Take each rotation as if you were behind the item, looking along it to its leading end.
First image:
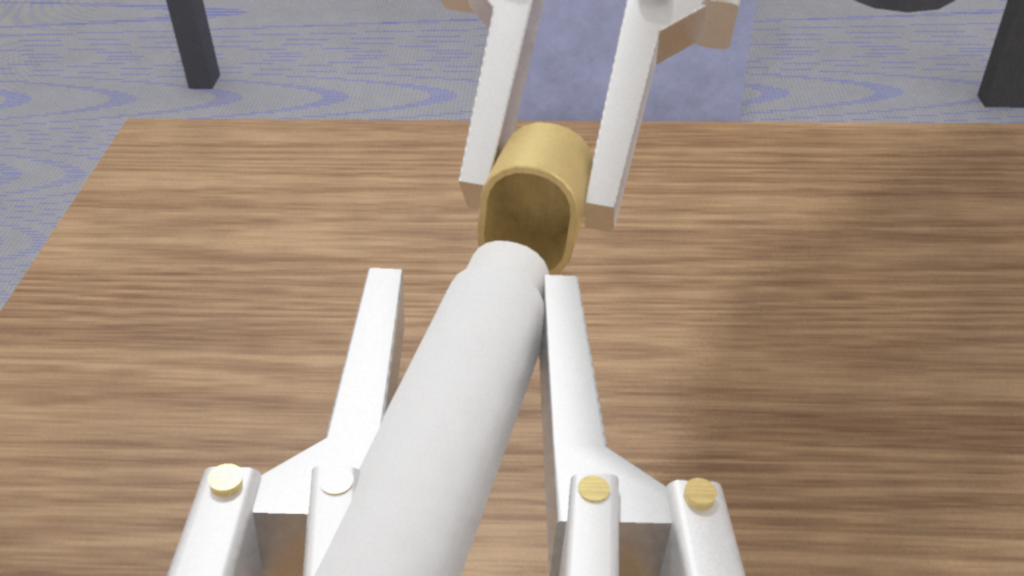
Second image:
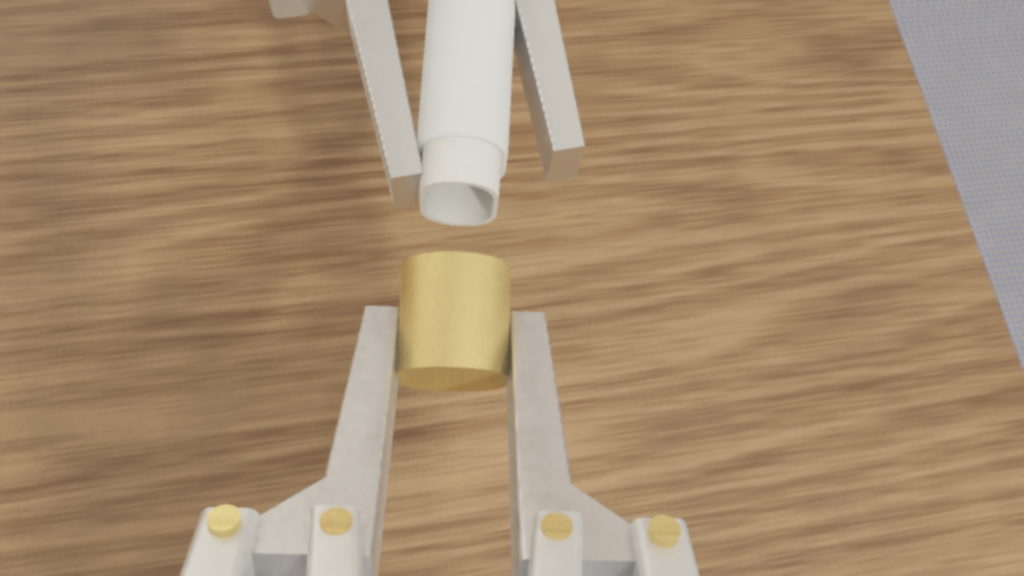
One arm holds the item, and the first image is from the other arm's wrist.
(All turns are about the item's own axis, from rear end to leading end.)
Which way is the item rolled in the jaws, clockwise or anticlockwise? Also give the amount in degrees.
2° anticlockwise
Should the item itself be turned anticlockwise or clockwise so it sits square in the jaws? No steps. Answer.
Clockwise
